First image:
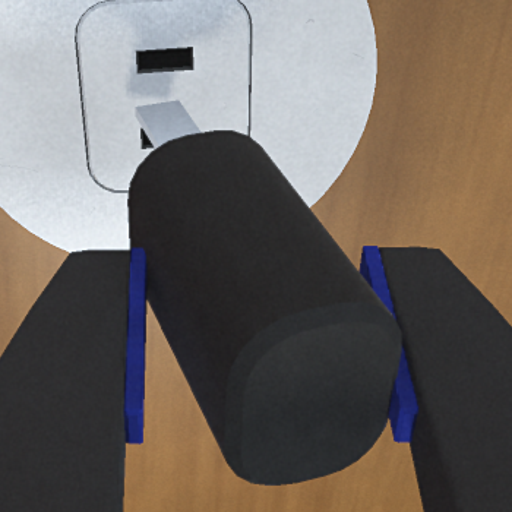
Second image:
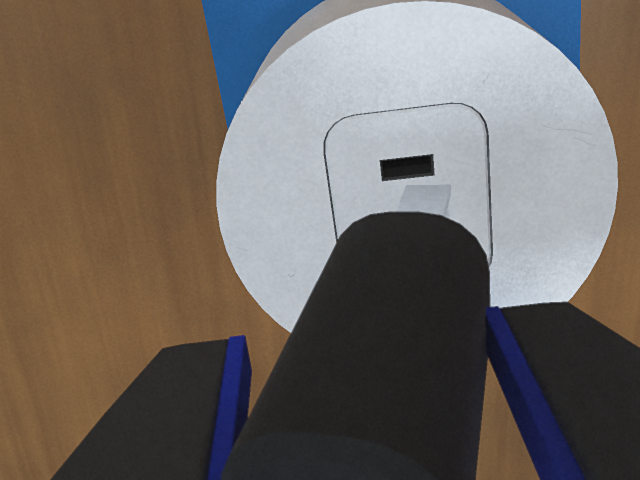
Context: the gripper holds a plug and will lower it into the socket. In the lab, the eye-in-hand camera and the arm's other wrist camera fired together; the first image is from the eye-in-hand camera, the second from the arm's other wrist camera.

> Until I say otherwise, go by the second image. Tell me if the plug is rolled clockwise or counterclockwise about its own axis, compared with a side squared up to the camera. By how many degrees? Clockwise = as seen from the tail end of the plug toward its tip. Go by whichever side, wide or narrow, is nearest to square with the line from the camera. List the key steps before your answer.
Across its tip, its midline runs from (409, 227) to (452, 228)
Square to the camera, that would run from (410, 222) to (451, 233)
So it's rolled about 16° counterclockwise
Answer: counterclockwise, 16°
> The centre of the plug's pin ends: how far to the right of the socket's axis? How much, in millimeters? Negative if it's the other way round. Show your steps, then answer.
Tip at (430, 228), socket at (410, 204)
Gap along the axis ≈ 12.0 mm
Pushed straight in, it lands at (424, 196)
Its miss has a component of 14.7 px right
Scale that way ≈ 6.24 px/mm
Offset = 14.7 / 6.24 = 2.4 mm
Answer: +2.4
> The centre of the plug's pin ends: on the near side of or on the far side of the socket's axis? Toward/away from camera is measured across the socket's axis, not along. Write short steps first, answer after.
The second image: tip at (430, 228), socket at (410, 204)
The first image: tip at (157, 147), socket at (166, 99)
Let g be the gap along the axis, d the offset away from the second image's camera, and s the offset to the right in the second image
s ≈ 2.4 mm
In the second image it looks 3.9 mm out along the axis: 0.4 g + 0.91 d - 0.02 s = 3.9
In the first image it looks 6.4 mm out along the axis: 0.47 g - 0.88 d - 0.01 s = 6.4
Solving: g = 12.0 mm, d = -0.9 mm
Answer: near side
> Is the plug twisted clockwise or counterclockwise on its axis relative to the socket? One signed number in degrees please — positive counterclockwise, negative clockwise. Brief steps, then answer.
Across its tip, its midline runs from (409, 227) to (452, 228)
Matched to the socket, that would run from (409, 228) to (452, 228)
So it's rolled about 1° clockwise
Answer: -1
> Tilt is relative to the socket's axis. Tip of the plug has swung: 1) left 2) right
2
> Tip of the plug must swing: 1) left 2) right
1
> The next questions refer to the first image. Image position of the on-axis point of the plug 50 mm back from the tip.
(290, 363)
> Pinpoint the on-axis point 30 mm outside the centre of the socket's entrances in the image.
(184, 209)
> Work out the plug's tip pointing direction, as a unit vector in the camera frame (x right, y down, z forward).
[-0.29, -0.61, 0.74]
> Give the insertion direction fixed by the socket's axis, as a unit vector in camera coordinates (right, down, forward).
[-0.07, -0.66, 0.75]
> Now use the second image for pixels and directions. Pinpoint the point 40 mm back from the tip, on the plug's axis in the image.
(378, 413)
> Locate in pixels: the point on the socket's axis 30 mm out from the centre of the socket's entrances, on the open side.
(426, 300)
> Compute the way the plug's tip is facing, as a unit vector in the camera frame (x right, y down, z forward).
[0.26, -0.47, 0.84]
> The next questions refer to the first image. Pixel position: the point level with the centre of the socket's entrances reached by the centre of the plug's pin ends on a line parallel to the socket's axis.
(151, 107)
